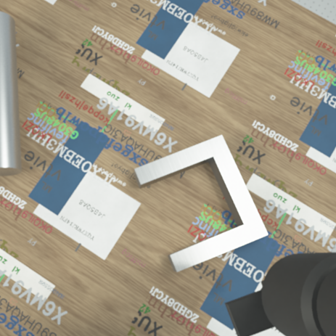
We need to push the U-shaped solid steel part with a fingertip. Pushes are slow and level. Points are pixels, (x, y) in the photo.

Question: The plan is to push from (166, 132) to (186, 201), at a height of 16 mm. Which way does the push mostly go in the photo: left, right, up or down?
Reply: down

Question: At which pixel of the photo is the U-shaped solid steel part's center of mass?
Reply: (207, 199)

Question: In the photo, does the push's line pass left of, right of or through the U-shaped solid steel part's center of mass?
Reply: Left of it

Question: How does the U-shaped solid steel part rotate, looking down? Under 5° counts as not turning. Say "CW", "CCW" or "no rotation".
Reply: CCW
